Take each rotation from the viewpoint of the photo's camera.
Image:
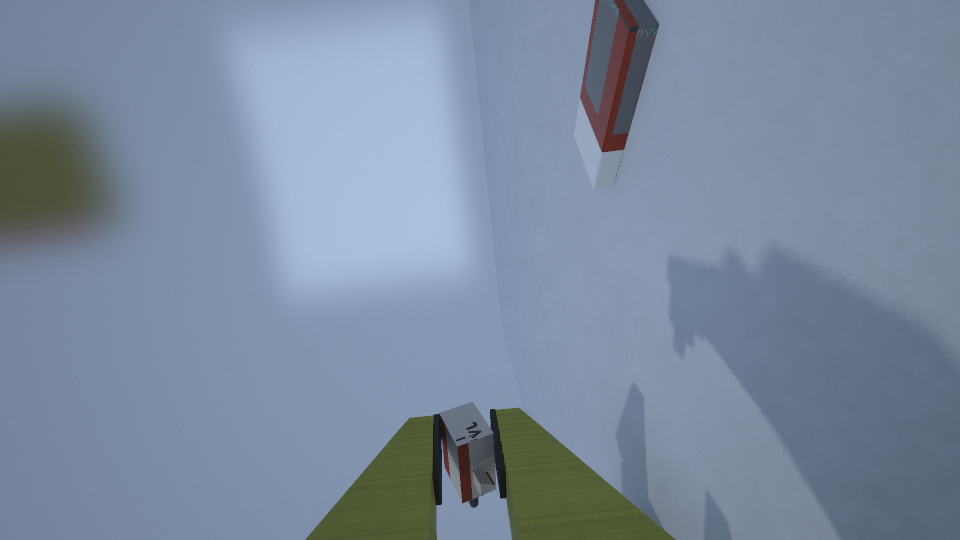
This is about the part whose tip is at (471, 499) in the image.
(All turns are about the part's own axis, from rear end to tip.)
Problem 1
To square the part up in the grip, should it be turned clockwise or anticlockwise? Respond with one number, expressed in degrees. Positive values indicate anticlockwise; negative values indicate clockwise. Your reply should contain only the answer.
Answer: -19

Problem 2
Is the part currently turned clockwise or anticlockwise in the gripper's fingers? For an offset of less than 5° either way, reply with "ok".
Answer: anticlockwise

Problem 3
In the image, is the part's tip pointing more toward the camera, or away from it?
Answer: away
